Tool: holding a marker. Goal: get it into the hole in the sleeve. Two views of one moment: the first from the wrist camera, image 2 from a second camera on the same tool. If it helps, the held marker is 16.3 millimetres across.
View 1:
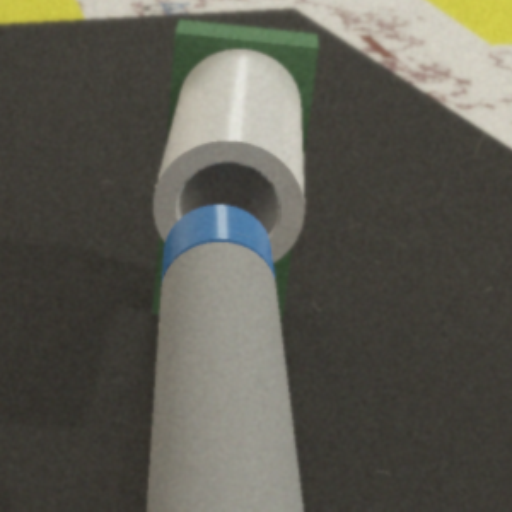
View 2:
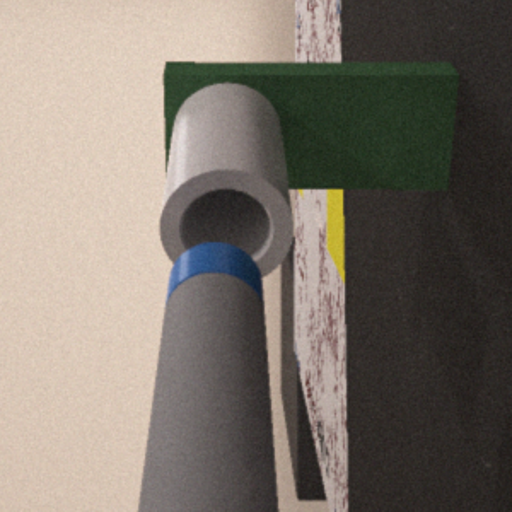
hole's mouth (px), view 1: (228, 209)
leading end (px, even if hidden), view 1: (217, 248)
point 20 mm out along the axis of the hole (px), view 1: (221, 274)
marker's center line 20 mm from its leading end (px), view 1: (219, 327)
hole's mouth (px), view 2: (226, 229)
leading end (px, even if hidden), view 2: (215, 282)
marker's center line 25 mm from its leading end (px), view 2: (213, 366)
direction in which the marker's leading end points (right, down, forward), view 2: [0.02, -0.28, 0.96]
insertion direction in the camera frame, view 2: [0.02, -0.35, 0.94]
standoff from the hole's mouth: 16.0 mm
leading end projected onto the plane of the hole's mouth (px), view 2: (216, 234)
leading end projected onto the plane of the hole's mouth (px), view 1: (223, 199)
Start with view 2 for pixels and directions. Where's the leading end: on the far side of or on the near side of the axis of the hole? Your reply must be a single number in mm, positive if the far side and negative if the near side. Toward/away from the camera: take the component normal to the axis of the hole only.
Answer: 1.1
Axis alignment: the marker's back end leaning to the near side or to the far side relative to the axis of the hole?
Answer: near side
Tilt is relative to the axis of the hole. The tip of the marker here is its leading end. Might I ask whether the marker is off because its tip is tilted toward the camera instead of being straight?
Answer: No
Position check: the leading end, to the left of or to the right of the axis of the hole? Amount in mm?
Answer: 1.8 mm left
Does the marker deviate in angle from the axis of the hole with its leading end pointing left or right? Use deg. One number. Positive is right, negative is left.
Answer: 0.1
